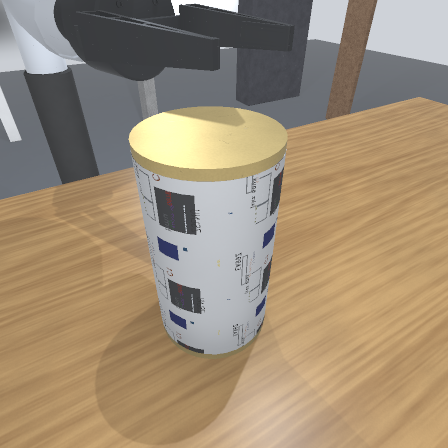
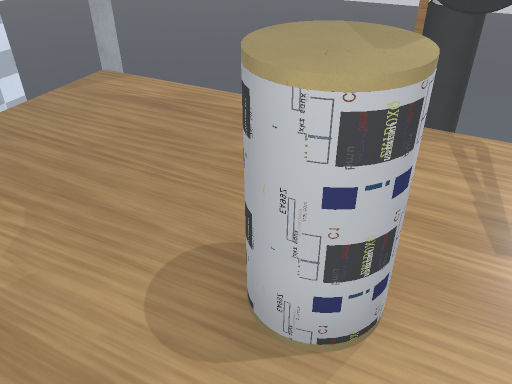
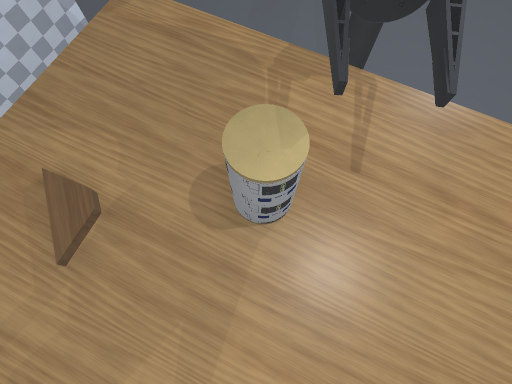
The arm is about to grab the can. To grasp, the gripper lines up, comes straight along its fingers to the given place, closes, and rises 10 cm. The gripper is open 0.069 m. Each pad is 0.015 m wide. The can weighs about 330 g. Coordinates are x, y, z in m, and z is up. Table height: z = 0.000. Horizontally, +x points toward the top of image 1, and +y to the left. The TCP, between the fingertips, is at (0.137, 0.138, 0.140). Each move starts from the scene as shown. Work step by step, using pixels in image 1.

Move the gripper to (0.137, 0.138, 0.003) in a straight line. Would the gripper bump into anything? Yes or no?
Path of the gripper's tip: (257, 45) to (247, 222)
Height above the table: 0.140 m to 0.003 m
After 0.101 m, the body of the gripper hits the table at (160, 179).
Answer: Yes

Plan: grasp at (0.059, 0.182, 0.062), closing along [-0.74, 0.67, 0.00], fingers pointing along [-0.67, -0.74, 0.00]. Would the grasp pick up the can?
Open fingertips: (133, 253) and (224, 198)
Their height above the table: 0.062 m
Way in: clear.
The fingers overlap it by 0.011 m from their tips.
They meet a corner or a slope.
That's too steep for friction to hold.
Answer: No
